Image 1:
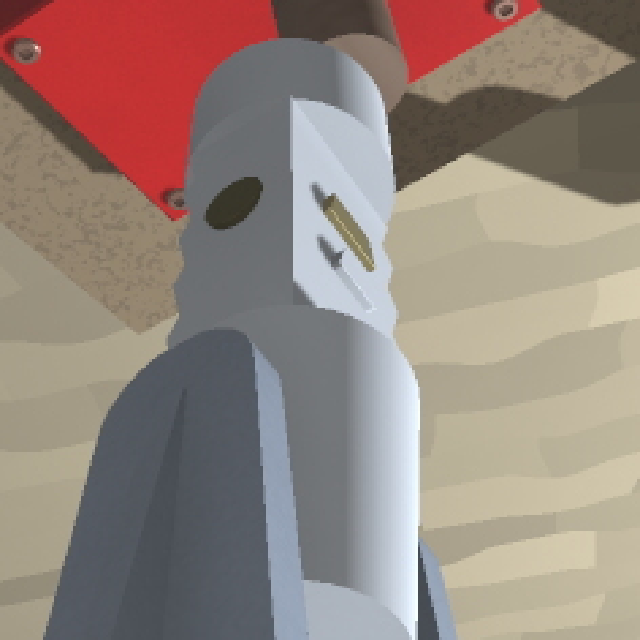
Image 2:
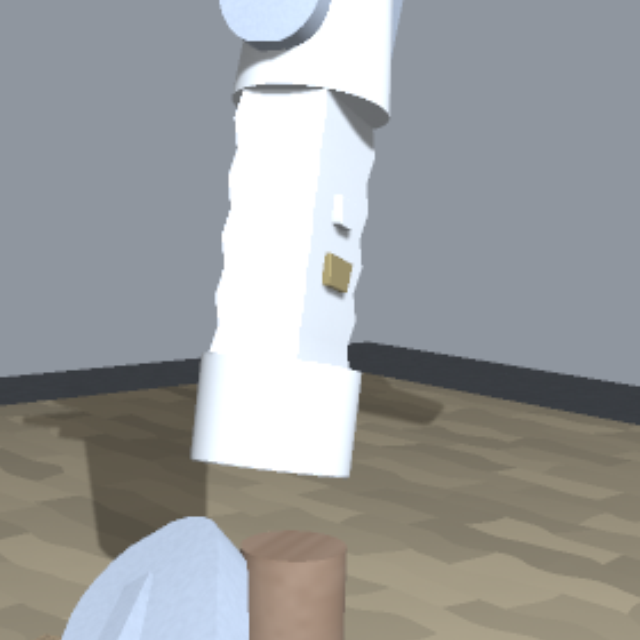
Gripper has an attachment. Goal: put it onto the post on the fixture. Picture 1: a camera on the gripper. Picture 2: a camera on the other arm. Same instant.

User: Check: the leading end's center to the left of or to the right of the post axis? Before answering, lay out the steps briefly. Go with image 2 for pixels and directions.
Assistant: Leading end at (269, 469), post at (293, 545)
Gap along the axis ≈ 11.1 mm
Pushed straight on, it lands at (269, 528)
Its miss has a component of 25.0 px to the left
Scale that way ≈ 5.61 px/mm
Offset = 25.0 / 5.61 = 4.5 mm
Answer: left
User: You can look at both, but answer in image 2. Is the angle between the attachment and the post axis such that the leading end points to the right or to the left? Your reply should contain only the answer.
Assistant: left
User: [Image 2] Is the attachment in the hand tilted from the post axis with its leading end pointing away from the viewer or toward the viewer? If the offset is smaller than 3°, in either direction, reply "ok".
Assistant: toward
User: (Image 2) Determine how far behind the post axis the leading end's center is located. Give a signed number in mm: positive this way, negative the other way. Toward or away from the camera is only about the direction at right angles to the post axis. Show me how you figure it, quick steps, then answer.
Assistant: Image 2: leading end at (269, 469), post at (293, 545)
Image 1: leading end at (289, 127), post at (349, 83)
Let g be the gap along the axis, d the offset away from image 2's camera, and s the offset to the right in image 2
s ≈ -4.5 mm
In image 2 it looks 13.6 mm out along the axis: 0.96 g + 0.29 d = 13.6
In image 1 it looks 3.7 mm out along the axis: 0.63 g - 0.56 d - 0.53 s = 3.7
Solving: g = 11.1 mm, d = 10.1 mm
Answer: 10.1
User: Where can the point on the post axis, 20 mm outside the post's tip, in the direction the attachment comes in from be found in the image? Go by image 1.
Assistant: (372, 169)
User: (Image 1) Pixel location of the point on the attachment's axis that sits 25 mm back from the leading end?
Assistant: (289, 218)
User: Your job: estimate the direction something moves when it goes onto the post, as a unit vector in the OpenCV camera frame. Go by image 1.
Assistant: [-0.13, -0.73, 0.68]
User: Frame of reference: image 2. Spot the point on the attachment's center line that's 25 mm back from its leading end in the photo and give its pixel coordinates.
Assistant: (285, 328)
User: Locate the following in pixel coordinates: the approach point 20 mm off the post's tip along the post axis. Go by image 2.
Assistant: (296, 432)
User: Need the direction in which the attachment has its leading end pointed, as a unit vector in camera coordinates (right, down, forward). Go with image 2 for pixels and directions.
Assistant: [-0.12, 0.99, 0.10]
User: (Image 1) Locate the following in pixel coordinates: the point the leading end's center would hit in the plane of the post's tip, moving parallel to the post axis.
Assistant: (279, 80)
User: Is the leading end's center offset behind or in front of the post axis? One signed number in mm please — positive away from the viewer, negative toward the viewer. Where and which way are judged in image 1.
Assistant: -3.9
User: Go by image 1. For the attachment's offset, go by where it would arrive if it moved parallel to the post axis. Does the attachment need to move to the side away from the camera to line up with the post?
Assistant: Yes
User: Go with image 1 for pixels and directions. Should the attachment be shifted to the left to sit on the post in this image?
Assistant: No
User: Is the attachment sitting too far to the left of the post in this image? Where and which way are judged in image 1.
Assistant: Yes
